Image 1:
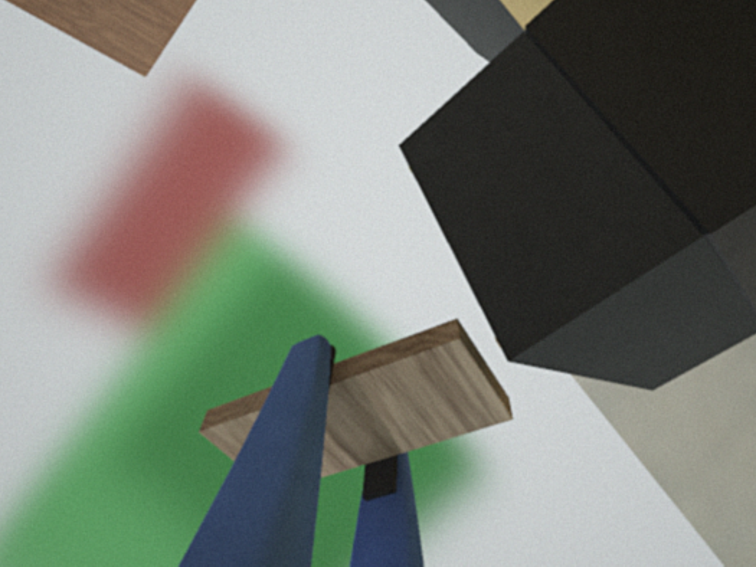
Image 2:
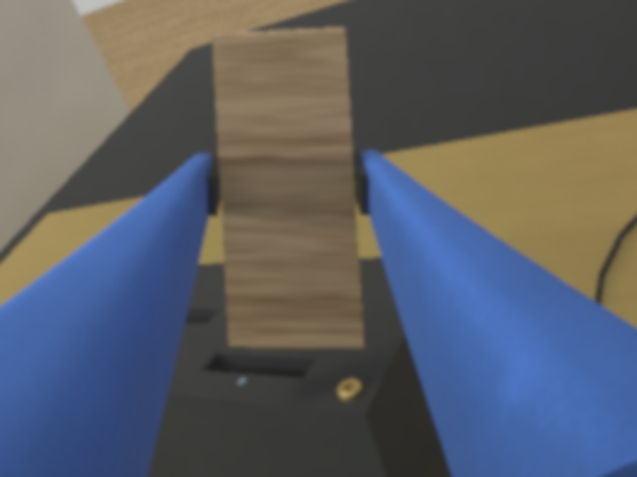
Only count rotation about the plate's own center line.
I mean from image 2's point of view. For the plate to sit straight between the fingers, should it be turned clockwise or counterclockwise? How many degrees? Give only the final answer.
3 degrees counterclockwise

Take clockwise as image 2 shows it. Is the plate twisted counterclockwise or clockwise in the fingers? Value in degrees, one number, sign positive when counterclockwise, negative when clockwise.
-3

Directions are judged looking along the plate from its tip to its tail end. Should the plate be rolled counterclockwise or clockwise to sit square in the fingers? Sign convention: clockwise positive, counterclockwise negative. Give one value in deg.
3
